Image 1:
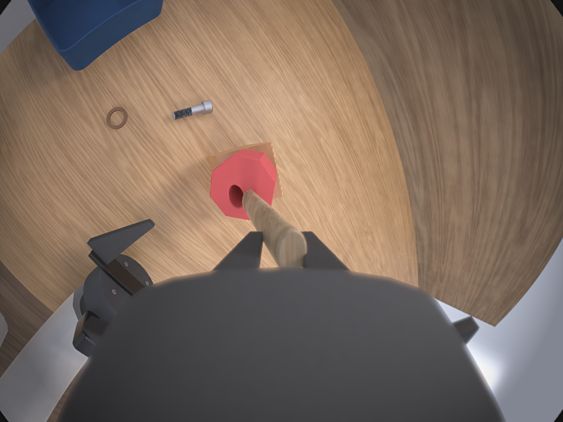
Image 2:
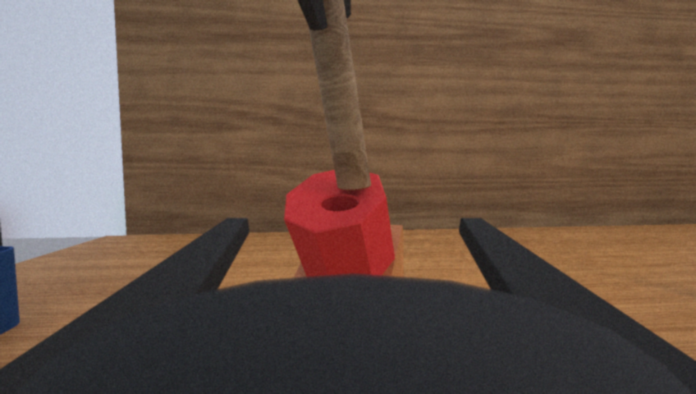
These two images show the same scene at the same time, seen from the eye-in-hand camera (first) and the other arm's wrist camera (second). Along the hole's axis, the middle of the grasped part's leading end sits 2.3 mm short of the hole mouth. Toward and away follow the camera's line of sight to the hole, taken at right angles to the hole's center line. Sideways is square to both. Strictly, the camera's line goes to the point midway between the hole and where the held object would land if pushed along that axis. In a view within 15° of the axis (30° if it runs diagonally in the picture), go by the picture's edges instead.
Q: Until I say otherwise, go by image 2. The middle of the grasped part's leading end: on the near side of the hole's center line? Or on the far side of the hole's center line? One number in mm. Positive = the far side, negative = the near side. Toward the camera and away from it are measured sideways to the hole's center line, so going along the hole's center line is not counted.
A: 7.9

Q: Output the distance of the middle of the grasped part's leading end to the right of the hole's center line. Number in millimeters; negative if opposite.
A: 10.5

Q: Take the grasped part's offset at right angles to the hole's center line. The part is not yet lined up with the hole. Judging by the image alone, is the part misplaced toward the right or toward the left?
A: Toward the right

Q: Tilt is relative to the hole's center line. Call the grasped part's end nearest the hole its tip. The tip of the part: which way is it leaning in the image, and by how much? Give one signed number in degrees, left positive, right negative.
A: 3°

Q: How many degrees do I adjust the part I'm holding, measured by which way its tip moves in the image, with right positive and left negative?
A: 3°

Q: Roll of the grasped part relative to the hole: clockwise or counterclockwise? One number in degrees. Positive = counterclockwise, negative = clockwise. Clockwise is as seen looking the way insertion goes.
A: -12

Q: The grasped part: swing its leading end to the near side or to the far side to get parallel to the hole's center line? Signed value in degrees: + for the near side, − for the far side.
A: -19
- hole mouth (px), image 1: [236, 196]
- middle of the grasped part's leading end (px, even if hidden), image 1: [249, 201]
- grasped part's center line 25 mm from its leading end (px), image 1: [254, 207]
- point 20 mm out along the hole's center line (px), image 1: [231, 204]
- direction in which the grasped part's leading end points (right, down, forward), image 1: [-0.29, -0.24, 0.93]
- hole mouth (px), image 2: [339, 202]
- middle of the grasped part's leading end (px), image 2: [354, 187]
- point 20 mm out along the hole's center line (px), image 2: [331, 173]
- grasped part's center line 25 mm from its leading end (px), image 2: [347, 145]
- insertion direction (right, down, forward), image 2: [0.17, 0.80, 0.57]
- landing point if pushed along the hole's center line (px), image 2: [354, 190]
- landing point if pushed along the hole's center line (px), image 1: [249, 200]
